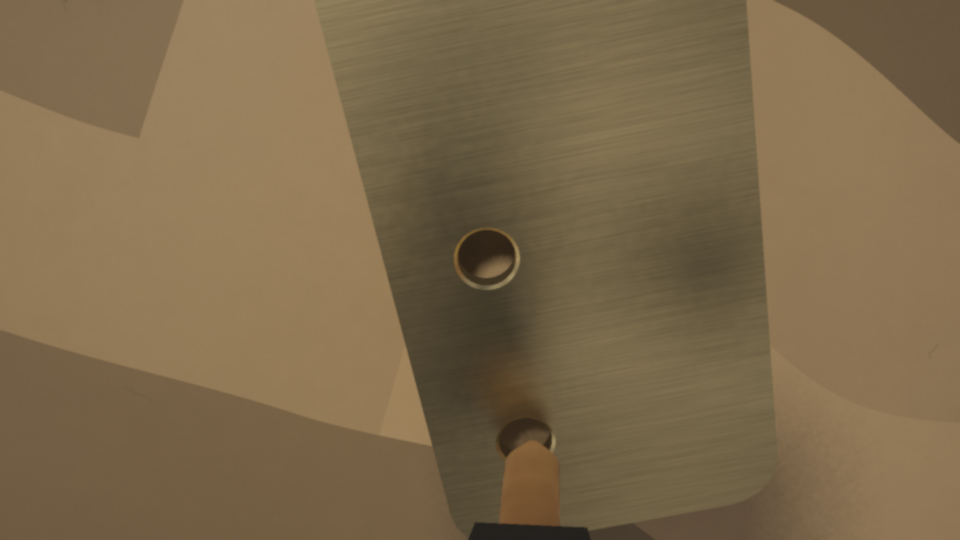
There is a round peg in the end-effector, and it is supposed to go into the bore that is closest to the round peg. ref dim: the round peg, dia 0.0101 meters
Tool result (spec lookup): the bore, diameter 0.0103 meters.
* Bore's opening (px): (525, 442)
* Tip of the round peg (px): (533, 446)
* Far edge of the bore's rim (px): (529, 465)
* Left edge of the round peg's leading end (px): (525, 446)
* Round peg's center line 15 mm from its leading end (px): (530, 501)
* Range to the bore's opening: 14.5 cm
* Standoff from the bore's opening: 1.3 mm
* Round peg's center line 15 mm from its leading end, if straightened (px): (540, 496)
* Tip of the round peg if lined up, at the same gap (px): (526, 446)
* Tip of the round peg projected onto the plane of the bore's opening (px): (532, 442)

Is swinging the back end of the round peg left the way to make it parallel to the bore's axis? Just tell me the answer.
No

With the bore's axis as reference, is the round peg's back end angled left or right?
Left

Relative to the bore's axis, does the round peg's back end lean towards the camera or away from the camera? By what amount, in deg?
Away, 4°

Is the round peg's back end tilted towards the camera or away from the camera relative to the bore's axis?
Away
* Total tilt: 8°
